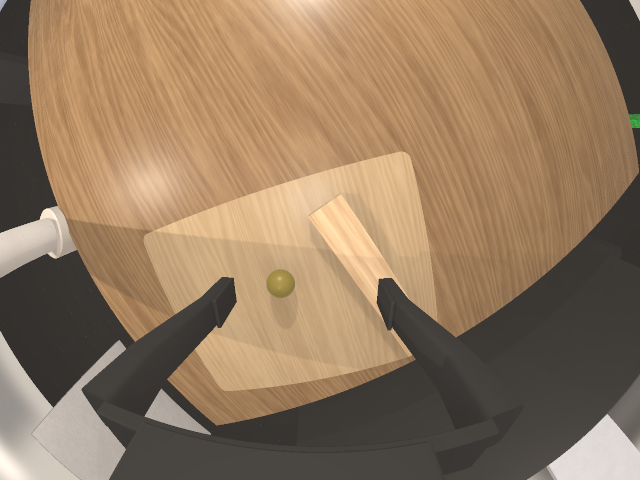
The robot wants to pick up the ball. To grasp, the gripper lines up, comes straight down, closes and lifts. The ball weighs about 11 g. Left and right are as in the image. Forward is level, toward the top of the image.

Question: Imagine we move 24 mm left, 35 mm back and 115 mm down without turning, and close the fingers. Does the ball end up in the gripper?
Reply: Yes.
